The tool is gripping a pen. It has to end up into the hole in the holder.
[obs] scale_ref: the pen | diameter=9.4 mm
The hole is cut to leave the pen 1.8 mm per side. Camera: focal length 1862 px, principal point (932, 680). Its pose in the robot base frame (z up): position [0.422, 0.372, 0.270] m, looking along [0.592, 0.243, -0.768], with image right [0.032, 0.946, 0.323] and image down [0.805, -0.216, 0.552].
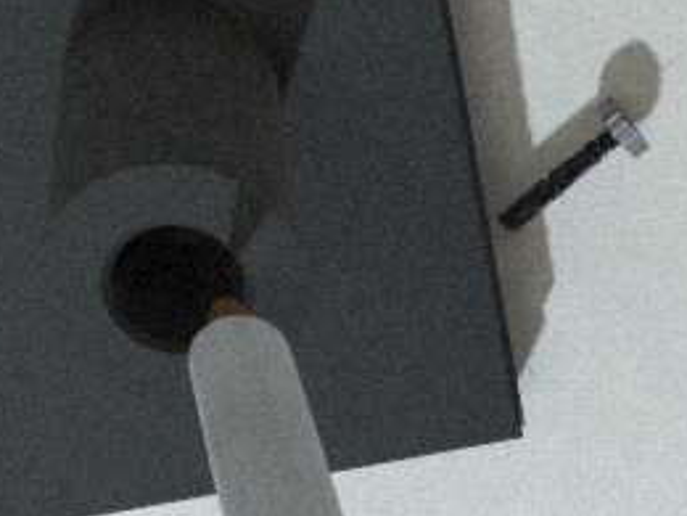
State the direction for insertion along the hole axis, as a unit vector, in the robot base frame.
[0.00, 0.00, -1.00]
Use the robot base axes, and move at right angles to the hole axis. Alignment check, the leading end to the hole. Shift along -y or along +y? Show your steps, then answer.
Move right ≈ -4.2 mm, along [0.20, 0.98, 0.00]
Move to the far side ≈ 0.4 mm, along [0.98, -0.20, 0.00]
y: -4.2 × 0.98 + 0.4 × -0.2 = -4.2 mm
=> -y
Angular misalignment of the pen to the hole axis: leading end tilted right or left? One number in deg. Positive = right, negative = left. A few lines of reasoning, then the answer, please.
Leading end at (222, 294)
30 mm back along its center line: (257, 421)
If it were straight, that would be at (232, 424)
The difference has a component of 24.4 px right
At about 11.73 px/mm, that's 24.4 / 11.73 = 2.1 mm
Its back end leans asin(2.1 / 30) = 4° that way, so its leading end points left
=> -4
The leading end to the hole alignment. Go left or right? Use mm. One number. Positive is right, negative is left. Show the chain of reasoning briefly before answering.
Leading end at (222, 294), hole at (178, 288)
Gap along the axis ≈ 2.3 mm
Pushed straight in, it lands at (222, 285)
Its miss has a component of 43.6 px right
Scale that way ≈ 10.36 px/mm
Offset = 43.6 / 10.36 = 4.2 mm
=> -4.2
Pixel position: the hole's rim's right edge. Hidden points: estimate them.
(245, 290)
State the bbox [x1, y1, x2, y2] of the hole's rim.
[110, 228, 245, 346]
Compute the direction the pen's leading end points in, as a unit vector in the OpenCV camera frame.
[-0.39, -0.54, 0.75]
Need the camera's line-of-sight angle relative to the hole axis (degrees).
23
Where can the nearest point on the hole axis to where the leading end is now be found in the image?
(178, 297)
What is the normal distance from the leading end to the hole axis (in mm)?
4.2
